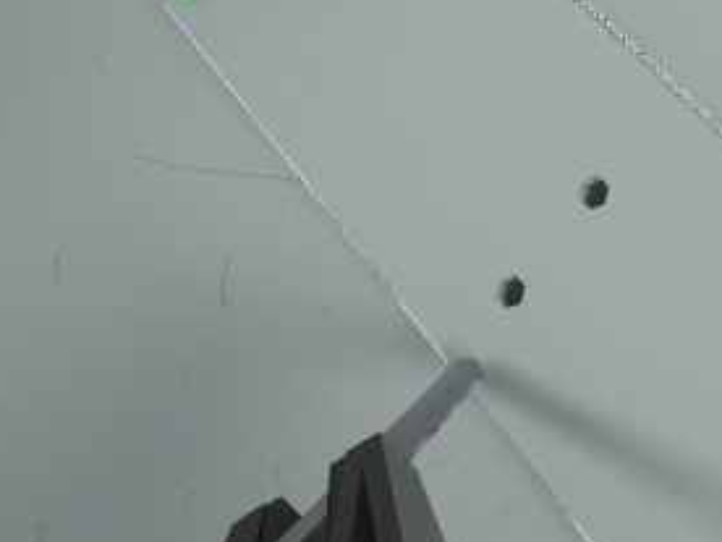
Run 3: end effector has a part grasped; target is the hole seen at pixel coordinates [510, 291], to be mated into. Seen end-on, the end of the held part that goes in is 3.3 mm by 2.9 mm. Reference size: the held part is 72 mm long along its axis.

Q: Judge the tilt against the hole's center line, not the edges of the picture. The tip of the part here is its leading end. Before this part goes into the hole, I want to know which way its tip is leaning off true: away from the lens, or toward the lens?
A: Away from the lens
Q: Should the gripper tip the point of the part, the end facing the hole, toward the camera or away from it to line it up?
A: Toward the camera
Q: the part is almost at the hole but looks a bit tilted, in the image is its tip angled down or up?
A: its tip is angled up.
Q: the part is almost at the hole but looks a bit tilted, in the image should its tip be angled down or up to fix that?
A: its tip should be angled down.
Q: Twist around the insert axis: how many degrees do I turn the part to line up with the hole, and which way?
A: 17°, counterclockwise
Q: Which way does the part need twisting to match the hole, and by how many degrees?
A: Counterclockwise, 17°
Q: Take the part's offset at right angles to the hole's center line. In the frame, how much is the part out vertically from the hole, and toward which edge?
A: 8.8 mm, toward the bottom edge
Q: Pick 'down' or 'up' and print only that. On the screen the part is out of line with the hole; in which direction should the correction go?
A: up
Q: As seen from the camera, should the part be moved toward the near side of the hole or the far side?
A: near
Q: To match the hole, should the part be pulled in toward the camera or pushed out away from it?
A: Pulled in
